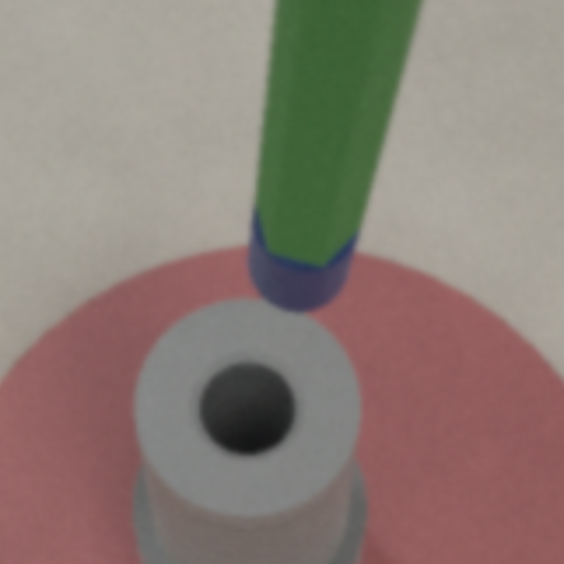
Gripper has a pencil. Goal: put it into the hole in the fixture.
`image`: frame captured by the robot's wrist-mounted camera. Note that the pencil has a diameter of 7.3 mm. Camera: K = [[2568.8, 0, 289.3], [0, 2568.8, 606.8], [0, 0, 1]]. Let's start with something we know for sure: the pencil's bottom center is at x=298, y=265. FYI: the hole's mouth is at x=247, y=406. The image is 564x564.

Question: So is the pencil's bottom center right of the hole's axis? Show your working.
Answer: Bottom at x=298, y=265, hole at x=247, y=406
Gap along the axis ≈ 40.8 mm
Pushed straight in, it lands at x=292, y=422
Its miss has a component of 44.5 px right
Scale that way ≈ 11.47 px/mm
Offset = 44.5 / 11.47 = 3.9 mm
Answer: Yes

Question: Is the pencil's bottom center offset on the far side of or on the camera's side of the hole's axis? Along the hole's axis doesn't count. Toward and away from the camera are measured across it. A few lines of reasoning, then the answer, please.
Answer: Bottom at x=298, y=265, hole at x=247, y=406
Gap along the axis ≈ 40.8 mm
Pushed straight in, it lands at x=292, y=422
Its miss has a component of 16.1 px towards the camera
Scale that way ≈ 11.04 px/mm
Offset = 16.1 / 11.04 = 1.5 mm
Answer: Camera's side

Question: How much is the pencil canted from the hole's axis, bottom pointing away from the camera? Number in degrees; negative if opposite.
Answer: 6

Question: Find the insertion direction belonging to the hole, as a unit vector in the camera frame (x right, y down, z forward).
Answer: [-0.01, 0.21, 0.98]

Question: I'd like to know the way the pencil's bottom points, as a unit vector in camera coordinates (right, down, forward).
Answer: [-0.04, 0.10, 0.99]

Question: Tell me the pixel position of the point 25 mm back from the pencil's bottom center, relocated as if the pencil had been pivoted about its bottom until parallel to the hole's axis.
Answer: x=303, y=130

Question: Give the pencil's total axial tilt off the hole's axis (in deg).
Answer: 6

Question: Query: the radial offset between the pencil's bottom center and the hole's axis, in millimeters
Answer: 4.1
